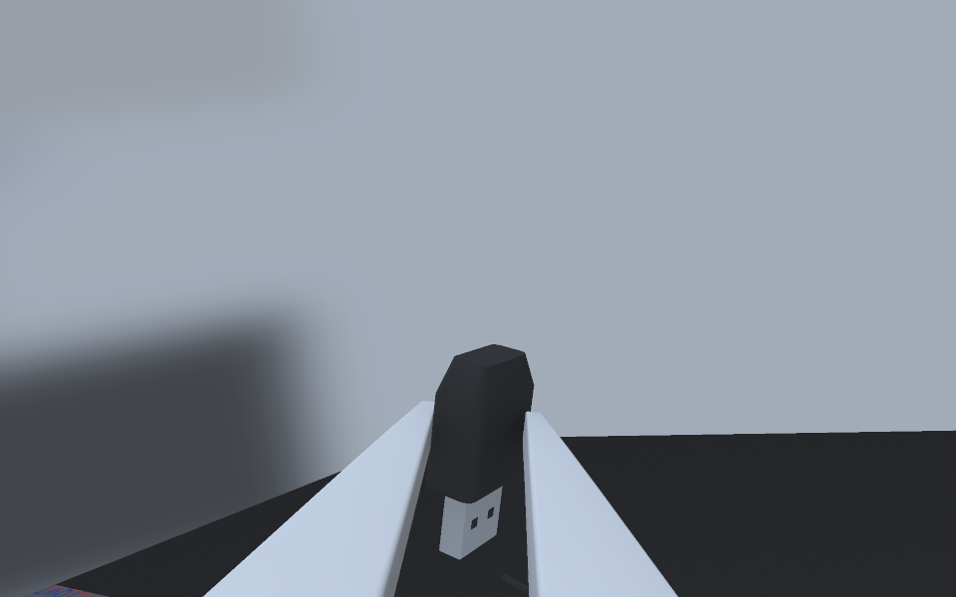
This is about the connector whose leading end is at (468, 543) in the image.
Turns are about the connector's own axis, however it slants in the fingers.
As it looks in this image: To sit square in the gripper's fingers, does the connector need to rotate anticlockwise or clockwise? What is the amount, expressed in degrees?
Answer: anticlockwise, 31°
